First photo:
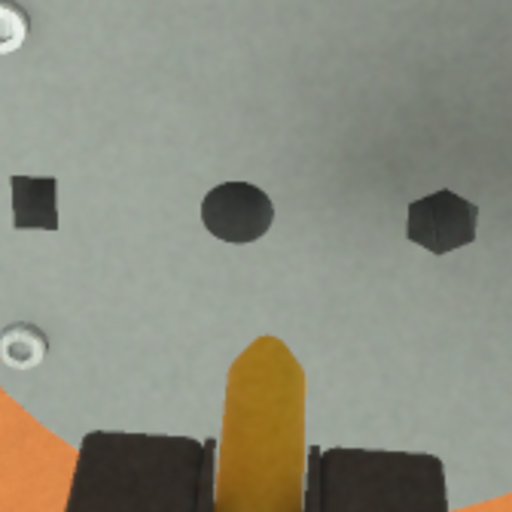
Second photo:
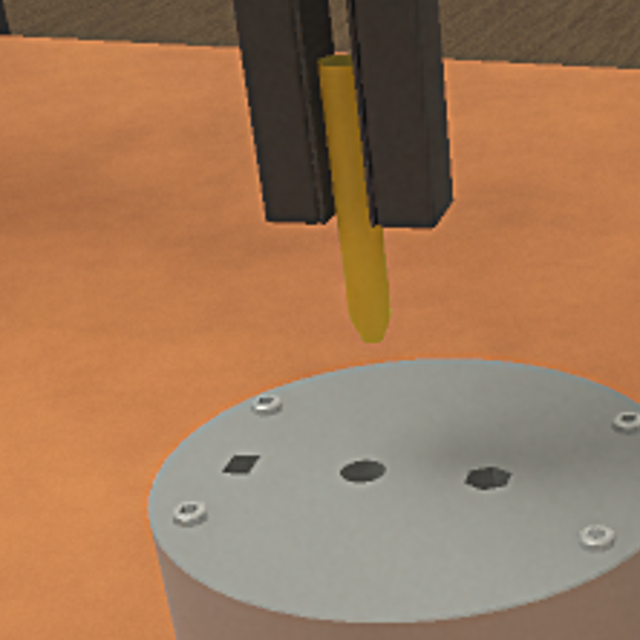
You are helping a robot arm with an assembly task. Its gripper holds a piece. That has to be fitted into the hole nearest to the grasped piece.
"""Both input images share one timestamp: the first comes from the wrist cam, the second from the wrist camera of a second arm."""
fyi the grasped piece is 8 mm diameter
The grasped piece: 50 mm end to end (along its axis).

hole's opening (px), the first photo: (237, 212)
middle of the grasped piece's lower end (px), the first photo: (268, 350)
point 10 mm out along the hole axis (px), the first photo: (232, 257)
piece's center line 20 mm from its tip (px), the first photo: (259, 486)
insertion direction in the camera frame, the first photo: [0.05, -0.43, 0.90]
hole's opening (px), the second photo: (363, 471)
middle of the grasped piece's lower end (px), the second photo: (372, 339)
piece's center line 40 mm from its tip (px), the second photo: (348, 119)
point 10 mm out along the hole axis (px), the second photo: (357, 425)
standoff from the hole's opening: 27.9 mm
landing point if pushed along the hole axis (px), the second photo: (387, 471)
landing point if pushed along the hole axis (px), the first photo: (277, 210)

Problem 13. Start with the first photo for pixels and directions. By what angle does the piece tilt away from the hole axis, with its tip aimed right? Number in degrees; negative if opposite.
0
